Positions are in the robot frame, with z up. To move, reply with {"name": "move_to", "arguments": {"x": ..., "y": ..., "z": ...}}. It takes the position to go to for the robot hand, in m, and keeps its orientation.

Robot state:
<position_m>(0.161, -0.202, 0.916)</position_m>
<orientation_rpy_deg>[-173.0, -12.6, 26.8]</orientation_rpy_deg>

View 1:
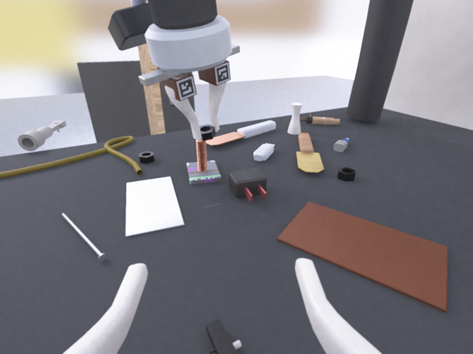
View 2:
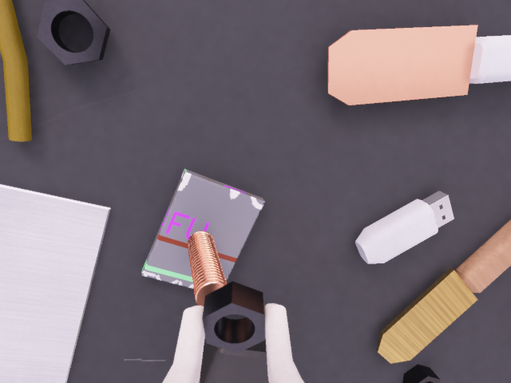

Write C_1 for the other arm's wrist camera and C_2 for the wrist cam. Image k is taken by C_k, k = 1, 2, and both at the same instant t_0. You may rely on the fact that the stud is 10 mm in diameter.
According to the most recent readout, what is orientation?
[-173.0, -12.6, 26.8]

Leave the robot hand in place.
{"name": "move_to", "arguments": {"x": 0.161, "y": -0.202, "z": 0.916}}
